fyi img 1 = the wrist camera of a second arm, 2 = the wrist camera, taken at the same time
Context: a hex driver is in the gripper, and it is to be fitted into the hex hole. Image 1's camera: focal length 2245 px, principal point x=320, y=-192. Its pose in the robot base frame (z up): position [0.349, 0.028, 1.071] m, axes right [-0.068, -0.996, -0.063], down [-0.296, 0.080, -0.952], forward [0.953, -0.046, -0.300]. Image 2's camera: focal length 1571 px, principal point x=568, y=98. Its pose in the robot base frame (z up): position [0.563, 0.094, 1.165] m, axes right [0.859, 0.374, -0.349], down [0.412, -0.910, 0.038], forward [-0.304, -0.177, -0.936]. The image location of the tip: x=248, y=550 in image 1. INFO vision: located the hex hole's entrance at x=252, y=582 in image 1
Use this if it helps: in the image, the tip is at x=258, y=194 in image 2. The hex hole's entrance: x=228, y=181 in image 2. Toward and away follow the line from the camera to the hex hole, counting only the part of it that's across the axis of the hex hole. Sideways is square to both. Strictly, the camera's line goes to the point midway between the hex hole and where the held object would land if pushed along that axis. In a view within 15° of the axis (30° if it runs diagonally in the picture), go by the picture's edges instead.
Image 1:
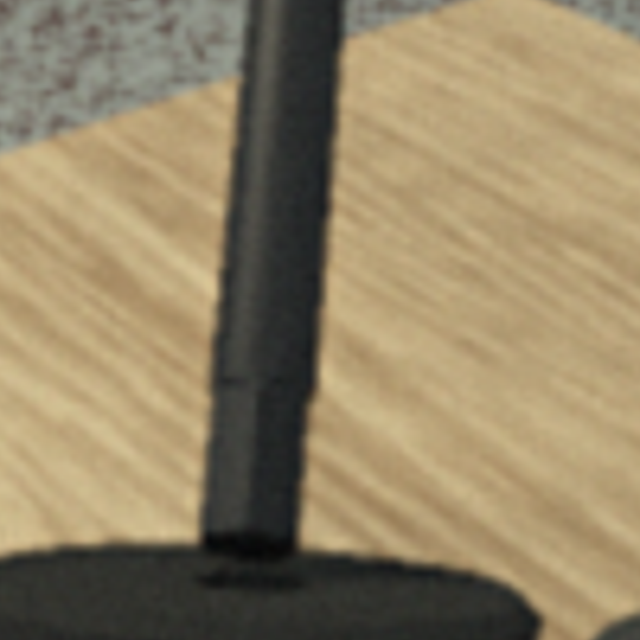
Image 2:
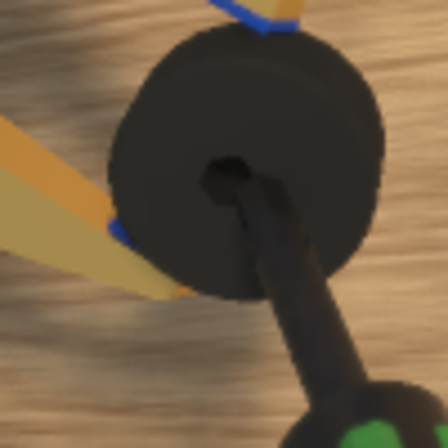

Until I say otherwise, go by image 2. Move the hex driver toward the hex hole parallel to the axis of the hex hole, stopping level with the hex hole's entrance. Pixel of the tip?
x=259, y=190

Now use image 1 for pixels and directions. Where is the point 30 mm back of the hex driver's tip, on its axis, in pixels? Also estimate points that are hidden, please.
x=287, y=116

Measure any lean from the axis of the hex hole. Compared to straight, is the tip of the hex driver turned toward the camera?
Yes

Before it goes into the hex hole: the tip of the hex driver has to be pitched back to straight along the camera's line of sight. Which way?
Away from the lens

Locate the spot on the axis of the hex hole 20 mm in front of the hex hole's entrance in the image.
x=270, y=247

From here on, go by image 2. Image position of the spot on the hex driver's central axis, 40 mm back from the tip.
x=336, y=384

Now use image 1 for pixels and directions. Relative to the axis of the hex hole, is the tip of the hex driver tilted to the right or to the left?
left

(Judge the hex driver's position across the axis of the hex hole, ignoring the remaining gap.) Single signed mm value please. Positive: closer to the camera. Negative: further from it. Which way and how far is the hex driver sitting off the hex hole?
-4

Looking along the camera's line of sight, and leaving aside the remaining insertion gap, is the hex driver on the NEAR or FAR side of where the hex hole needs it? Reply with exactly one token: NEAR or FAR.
FAR

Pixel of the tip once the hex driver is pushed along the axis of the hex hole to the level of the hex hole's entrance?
x=247, y=572

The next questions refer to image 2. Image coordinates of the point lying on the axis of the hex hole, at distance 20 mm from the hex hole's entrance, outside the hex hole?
x=204, y=248

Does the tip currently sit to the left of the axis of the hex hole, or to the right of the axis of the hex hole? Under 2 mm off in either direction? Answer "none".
right

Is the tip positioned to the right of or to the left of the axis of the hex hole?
right
